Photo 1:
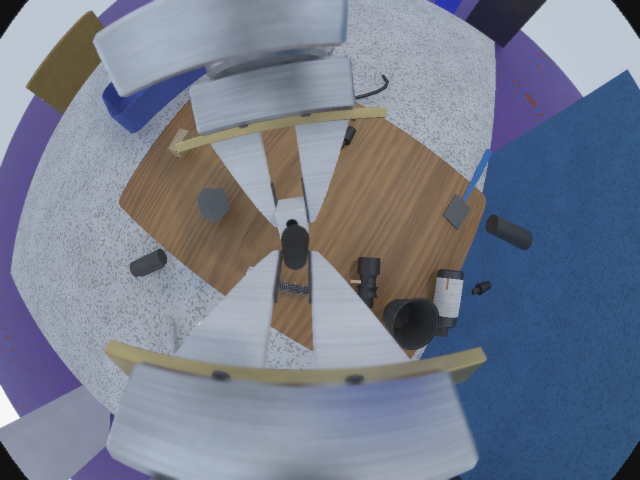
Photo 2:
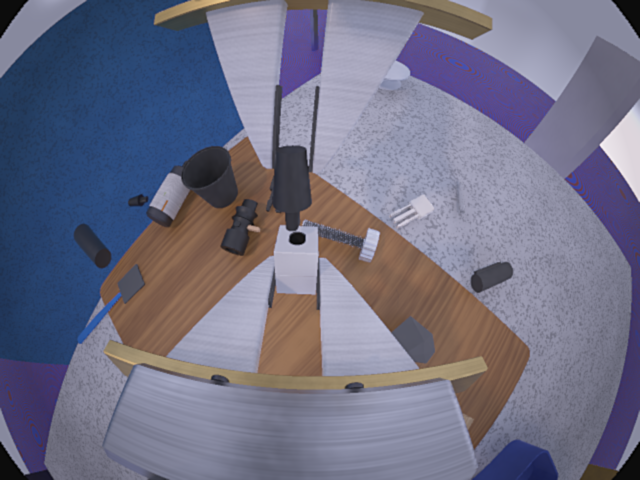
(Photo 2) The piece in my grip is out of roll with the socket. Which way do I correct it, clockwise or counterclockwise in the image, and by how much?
Counterclockwise, by 9°.

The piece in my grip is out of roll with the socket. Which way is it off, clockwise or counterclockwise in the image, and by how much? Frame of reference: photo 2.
Clockwise, by 9°.

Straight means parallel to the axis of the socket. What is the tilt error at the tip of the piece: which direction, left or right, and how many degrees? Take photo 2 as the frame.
Right, 2°

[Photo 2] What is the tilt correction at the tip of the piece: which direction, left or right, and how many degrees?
Left, 2°

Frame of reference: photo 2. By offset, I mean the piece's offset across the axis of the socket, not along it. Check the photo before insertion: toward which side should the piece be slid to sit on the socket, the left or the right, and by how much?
The right, 1.9 mm

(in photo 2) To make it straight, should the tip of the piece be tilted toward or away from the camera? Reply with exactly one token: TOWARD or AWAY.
TOWARD

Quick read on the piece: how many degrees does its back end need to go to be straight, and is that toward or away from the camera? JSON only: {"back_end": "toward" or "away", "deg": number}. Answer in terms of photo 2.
{"back_end": "away", "deg": 3}
